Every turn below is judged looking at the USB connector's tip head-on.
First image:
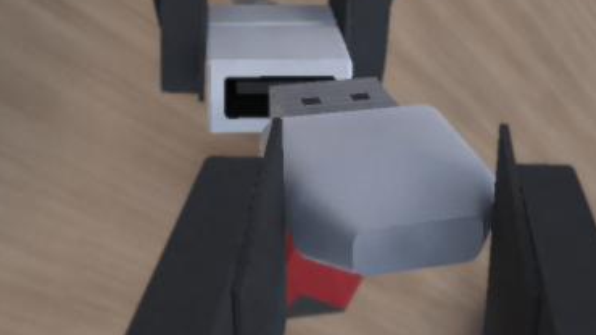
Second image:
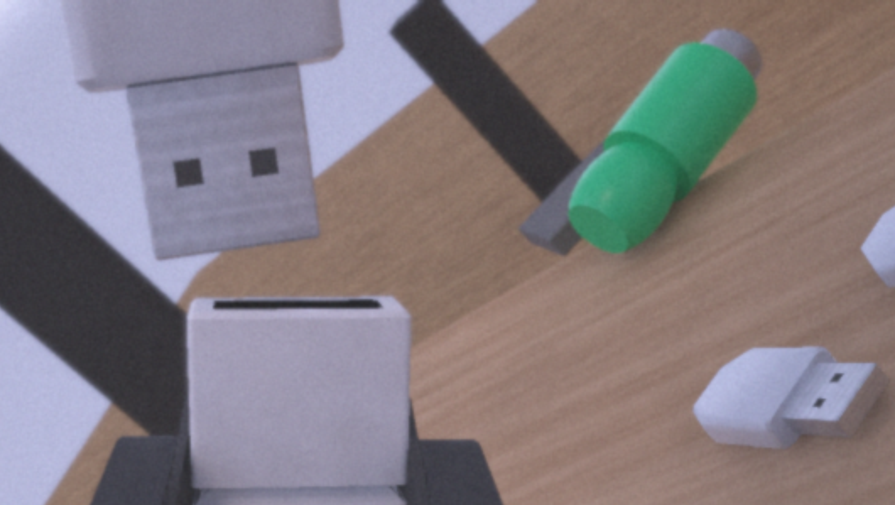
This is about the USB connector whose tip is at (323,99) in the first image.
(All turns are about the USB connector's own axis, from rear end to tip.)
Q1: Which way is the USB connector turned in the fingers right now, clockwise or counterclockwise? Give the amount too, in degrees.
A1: 0°
